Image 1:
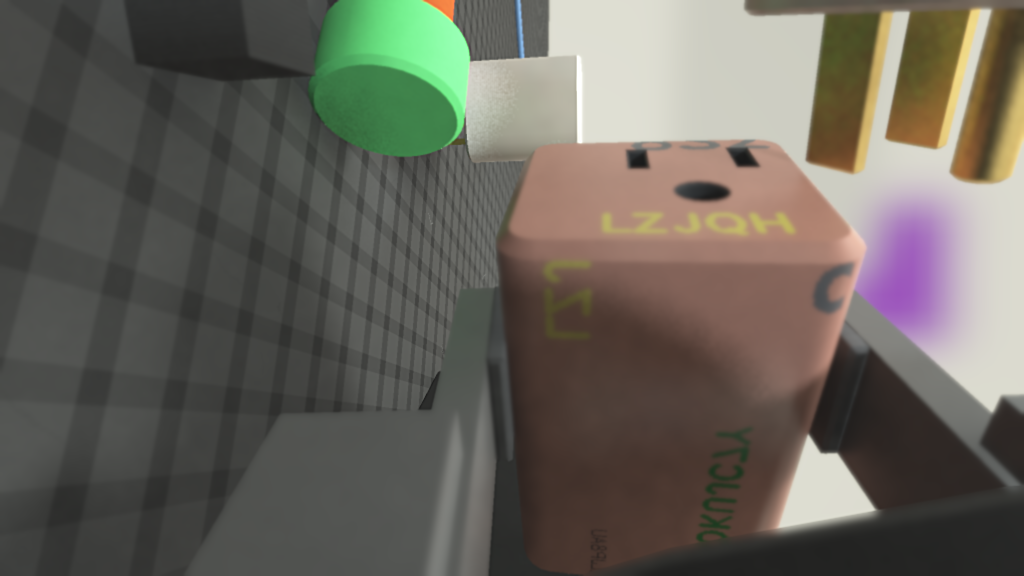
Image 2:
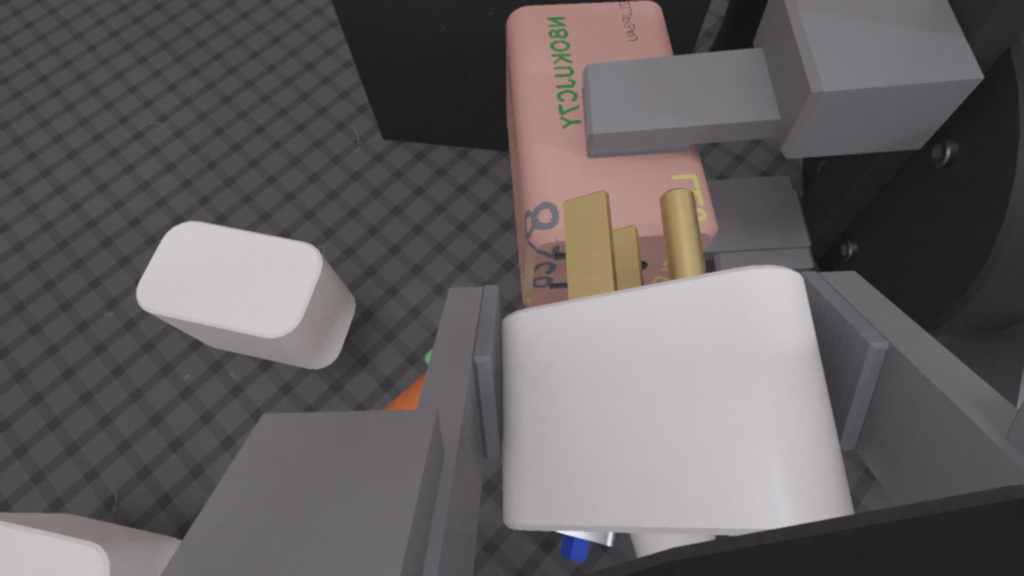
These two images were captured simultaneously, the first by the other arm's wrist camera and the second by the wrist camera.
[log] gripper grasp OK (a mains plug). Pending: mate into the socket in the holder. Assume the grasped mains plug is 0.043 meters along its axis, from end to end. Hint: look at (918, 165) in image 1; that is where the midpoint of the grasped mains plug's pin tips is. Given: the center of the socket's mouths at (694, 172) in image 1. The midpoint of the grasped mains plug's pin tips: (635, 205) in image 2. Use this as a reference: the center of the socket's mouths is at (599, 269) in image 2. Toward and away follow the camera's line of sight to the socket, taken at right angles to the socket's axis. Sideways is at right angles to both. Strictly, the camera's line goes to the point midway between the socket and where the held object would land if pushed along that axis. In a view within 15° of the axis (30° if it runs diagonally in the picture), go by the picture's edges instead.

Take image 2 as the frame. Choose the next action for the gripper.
Tilt the mains plug's back end 4° to the right and 3° nearer to the camera, pivoting on its tip. Twist it 31° clockwise, as seen from its back end. Shift the mains plug 7.3 mm to the left and 21.9 mm further from the camera. Then guide it straight in.
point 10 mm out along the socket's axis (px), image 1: (704, 83)
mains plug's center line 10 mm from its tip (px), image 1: (941, 66)
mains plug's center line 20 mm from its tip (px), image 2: (650, 339)
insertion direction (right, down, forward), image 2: [-0.07, -0.91, 0.40]
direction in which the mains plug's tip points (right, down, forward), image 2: [-0.02, -0.94, 0.34]
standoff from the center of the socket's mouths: 0.9 mm
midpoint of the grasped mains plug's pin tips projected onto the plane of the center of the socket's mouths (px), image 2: (634, 200)
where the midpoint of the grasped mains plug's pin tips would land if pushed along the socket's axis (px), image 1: (915, 173)
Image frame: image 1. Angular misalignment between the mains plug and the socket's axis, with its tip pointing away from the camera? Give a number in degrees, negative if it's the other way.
-1
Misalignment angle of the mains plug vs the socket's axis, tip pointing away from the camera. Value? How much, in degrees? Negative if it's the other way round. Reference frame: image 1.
-1
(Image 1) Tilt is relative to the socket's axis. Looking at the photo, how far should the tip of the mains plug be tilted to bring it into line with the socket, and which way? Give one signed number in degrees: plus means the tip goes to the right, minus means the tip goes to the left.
-5°
